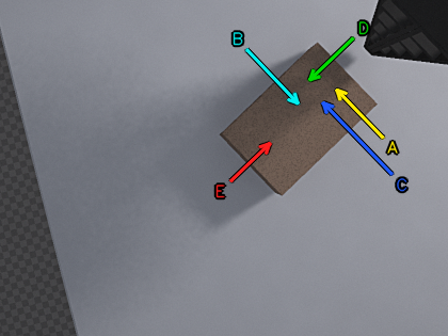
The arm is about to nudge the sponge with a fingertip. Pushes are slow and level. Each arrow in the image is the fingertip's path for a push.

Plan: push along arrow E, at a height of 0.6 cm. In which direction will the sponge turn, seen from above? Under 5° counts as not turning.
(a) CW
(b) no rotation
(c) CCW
b
